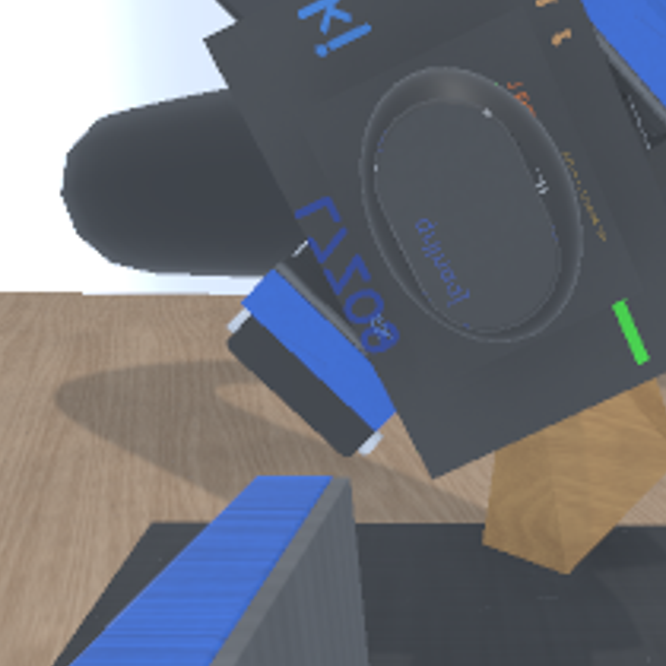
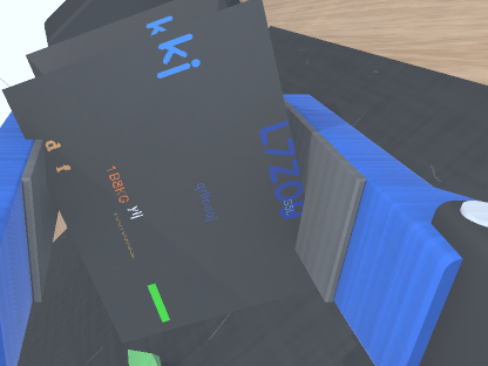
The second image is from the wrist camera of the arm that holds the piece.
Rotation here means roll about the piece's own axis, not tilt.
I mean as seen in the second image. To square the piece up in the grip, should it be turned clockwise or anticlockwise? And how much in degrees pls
Clockwise, 20°
